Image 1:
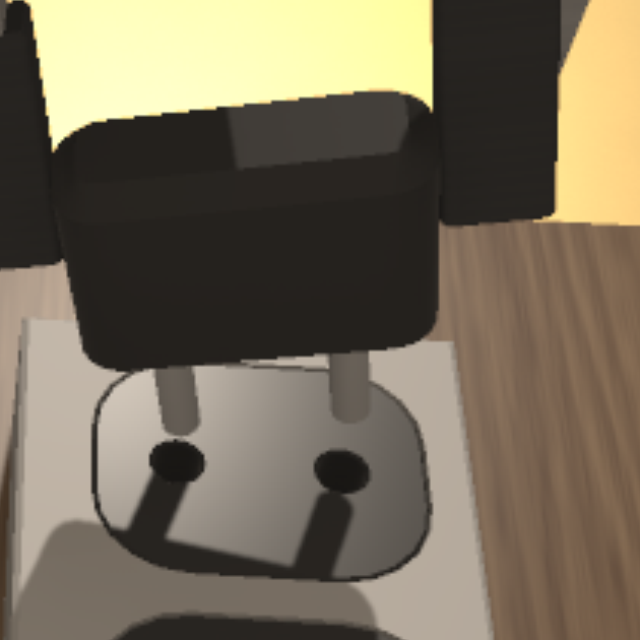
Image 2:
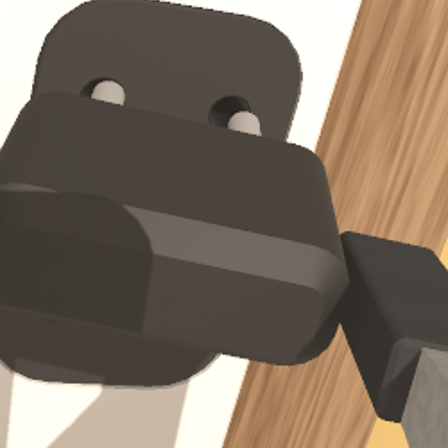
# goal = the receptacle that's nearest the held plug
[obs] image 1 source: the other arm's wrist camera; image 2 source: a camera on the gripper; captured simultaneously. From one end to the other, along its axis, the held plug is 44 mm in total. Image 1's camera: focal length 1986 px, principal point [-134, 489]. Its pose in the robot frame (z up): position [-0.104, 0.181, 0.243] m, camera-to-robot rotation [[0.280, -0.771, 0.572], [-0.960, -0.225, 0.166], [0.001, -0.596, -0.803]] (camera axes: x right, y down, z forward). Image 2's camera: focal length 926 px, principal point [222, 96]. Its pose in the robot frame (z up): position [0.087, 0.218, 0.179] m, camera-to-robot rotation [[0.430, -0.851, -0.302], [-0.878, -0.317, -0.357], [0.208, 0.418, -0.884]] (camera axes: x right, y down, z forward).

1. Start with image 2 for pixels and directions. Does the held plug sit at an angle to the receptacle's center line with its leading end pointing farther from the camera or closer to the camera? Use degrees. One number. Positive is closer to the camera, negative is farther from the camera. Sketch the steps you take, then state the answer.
Leading end at [176, 109]
30 mm back along its center line: [163, 219]
If it were straight, that would be at [222, 228]
The difference has a component of 25.0 px closer to the camera
At about 7.65 px/mm, that's 25.0 / 7.65 = 3.3 mm
Its rear end leans asin(3.3 / 30) = 6° that way, so its leading end points farther from the camera
=> -6

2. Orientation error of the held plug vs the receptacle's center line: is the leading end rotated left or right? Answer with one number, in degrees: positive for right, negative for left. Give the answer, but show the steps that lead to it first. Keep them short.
Leading end at [176, 109]
30 mm back along its center line: [163, 219]
If it were straight, that would be at [222, 228]
The difference has a component of 51.9 px left
At about 9.24 px/mm, that's 51.9 / 9.24 = 5.6 mm
Its rear end leans asin(5.6 / 30) = 11° that way, so its leading end points right
=> 11

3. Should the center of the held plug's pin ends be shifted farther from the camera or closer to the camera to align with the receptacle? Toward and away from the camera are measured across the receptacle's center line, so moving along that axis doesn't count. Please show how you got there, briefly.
Image 2: leading end at [176, 109], receptacle at [167, 106]
Image 1: leading end at [265, 417], receptacle at [259, 466]
Let g be the gap along the axis, d the offset away from image 2's camera, and s the offset to the right in image 2
s ≈ 1.1 mm
In image 2 it looks 0.8 mm out along the axis: 0.46 g + 0.89 d - 0.01 s = 0.8
In image 1 it looks 5.5 mm out along the axis: 0.62 g - 0.55 d + 0.55 s = 5.5
Solving: g = 6.0 mm, d = -2.2 mm
=> farther

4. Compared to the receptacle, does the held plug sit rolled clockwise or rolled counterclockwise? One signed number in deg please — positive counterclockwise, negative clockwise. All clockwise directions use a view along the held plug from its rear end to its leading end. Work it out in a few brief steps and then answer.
Across its leading end, its midline runs from [94, 91] to [258, 128]
Matched to the receptacle, that would run from [94, 91] to [258, 128]
So it's rolled about 0°
=> 0

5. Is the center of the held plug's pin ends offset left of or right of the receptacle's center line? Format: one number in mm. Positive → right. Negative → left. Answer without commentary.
1.1

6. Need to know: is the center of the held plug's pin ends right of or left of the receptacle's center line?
right
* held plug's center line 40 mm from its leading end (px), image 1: [241, 166]
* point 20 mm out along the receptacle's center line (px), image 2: [192, 175]
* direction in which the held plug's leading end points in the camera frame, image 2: [0.00, -0.38, 0.92]
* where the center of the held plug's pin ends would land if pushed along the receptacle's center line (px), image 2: [170, 91]
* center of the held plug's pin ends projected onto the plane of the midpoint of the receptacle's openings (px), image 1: [257, 450]

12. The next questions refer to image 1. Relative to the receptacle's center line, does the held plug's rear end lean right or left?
left

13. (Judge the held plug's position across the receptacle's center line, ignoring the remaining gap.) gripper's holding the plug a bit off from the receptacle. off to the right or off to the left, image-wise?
to the left

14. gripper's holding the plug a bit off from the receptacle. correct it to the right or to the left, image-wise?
to the right
